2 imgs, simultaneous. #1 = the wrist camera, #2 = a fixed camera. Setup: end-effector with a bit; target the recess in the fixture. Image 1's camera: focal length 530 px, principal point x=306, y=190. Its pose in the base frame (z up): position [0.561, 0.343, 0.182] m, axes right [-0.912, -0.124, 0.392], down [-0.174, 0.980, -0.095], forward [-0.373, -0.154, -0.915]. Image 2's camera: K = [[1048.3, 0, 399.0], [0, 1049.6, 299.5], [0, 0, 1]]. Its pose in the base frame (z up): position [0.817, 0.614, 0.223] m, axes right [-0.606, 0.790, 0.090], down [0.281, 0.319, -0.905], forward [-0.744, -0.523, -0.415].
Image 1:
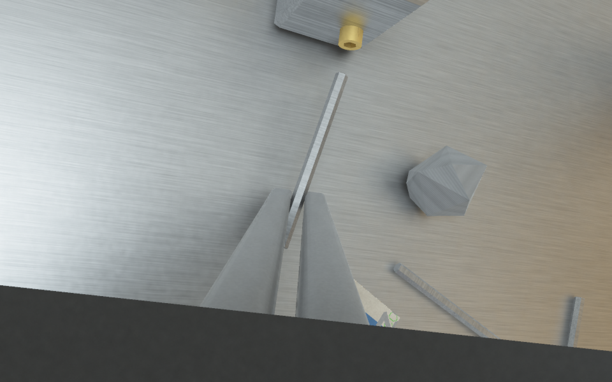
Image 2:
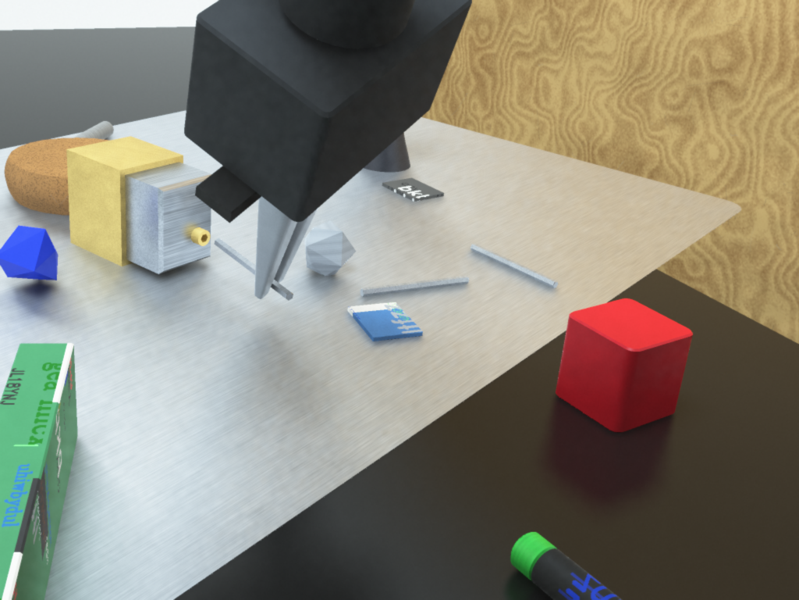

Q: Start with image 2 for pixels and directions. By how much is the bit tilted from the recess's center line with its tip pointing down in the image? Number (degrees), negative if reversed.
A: -10
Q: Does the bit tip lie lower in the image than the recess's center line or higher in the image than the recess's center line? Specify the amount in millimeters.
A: higher, 0.9 mm
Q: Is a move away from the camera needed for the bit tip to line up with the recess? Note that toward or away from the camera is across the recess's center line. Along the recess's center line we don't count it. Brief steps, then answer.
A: Image 2: tip at x=217, y=241, recess at x=204, y=238
Image 1: tip at x=342, y=74, recess at x=349, y=45
Let g be the gap along the axis, d the offset away from image 2's camera, and s the offset downward in image 2
s ≈ -0.9 mm
In image 2 it looks 6.3 mm out along the axis: 0.74 g + 0.68 d = 6.3
In image 1 it looks -1.4 mm across the axis (right is positive): 0.57 d - 0.82 s = -1.4
Solving: g = 12.0 mm, d = -3.8 mm
Answer: yes
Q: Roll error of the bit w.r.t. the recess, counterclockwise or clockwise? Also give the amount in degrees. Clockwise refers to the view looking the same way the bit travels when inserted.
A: Can't tell exactly from this view: somewhere between 12° counterclockwise and 40° counterclockwise. I'd look again from closer, or from another side.
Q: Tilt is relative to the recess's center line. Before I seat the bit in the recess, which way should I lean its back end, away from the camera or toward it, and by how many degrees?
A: Away from the camera, by 7 degrees.
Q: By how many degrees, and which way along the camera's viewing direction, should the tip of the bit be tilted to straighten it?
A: 7° toward the camera
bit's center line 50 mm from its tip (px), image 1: x=290, y=220
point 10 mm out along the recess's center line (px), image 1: x=346, y=73
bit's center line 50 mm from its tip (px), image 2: x=278, y=287
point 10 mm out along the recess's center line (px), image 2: x=218, y=244
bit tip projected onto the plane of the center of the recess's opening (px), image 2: x=200, y=234
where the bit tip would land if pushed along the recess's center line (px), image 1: x=346, y=40
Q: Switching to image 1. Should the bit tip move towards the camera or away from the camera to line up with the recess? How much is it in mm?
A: away, 3.5 mm
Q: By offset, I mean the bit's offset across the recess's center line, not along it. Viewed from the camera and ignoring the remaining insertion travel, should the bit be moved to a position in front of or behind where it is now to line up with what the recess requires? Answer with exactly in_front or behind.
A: behind
